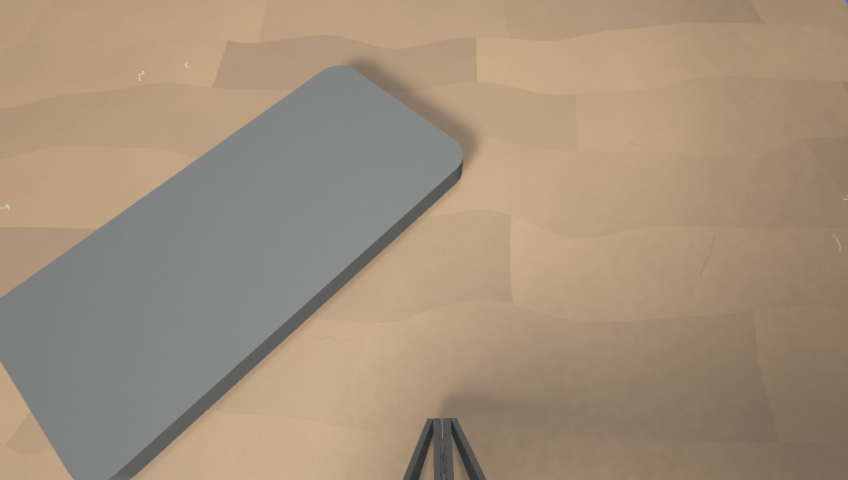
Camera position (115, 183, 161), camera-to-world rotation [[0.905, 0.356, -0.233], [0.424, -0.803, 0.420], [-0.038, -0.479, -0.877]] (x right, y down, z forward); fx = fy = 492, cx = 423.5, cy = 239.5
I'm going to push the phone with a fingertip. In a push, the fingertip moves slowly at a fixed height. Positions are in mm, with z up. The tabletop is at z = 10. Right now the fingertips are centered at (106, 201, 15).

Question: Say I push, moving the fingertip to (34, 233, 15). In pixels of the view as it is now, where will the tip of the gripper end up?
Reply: (286, 243)

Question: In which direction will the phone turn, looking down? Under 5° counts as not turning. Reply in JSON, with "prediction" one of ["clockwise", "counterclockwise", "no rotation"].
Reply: {"prediction": "counterclockwise"}
